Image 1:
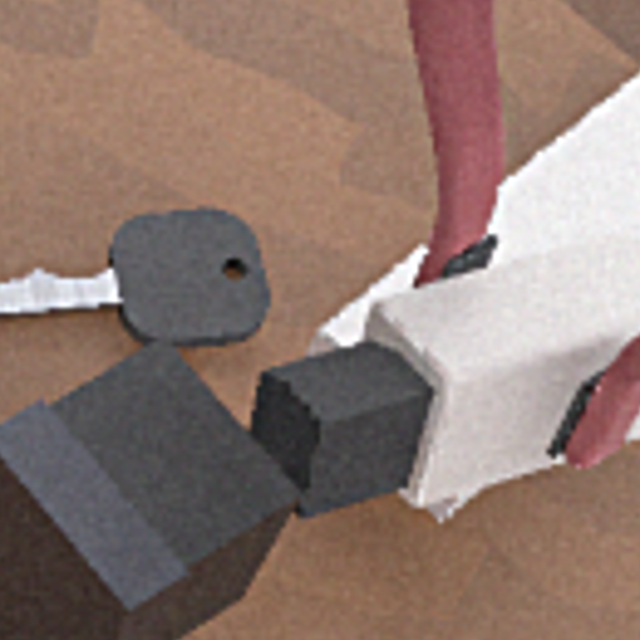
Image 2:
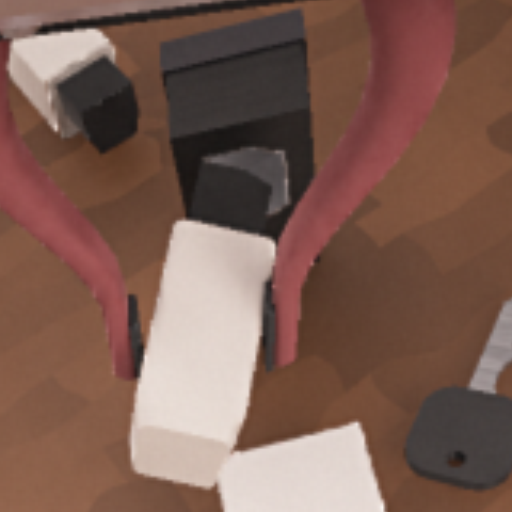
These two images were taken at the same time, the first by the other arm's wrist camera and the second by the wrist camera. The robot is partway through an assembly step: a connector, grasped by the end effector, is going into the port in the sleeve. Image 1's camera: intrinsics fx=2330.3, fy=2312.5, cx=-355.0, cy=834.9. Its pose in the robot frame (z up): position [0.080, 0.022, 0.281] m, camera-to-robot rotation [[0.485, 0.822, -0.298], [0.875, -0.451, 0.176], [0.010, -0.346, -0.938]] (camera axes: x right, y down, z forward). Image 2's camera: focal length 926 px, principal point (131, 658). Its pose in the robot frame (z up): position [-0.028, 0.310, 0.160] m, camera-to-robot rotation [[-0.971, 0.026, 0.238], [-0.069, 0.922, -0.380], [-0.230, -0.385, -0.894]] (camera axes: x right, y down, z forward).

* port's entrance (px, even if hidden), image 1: (204, 471)
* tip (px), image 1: (280, 439)
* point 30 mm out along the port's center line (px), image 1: (389, 355)
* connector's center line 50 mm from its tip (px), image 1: (629, 334)
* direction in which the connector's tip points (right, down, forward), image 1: [-0.93, 0.30, -0.20]
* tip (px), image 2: (231, 199)
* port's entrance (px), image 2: (247, 187)
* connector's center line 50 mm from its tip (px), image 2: (184, 430)
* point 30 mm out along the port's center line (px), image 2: (259, 303)
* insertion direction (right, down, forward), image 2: [-0.02, -0.92, 0.40]
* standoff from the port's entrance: 0.008 m
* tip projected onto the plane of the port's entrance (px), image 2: (228, 169)
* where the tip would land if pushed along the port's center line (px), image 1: (230, 471)
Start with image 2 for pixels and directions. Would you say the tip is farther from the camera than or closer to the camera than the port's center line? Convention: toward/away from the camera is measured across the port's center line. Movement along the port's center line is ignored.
closer
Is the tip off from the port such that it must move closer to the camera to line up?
no
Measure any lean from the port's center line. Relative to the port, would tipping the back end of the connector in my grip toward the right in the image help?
Yes
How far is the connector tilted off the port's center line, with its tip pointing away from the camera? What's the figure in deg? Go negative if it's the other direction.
-5
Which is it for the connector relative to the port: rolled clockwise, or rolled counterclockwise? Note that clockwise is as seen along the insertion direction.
clockwise
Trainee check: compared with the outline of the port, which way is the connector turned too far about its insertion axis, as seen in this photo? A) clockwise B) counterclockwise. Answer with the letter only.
A
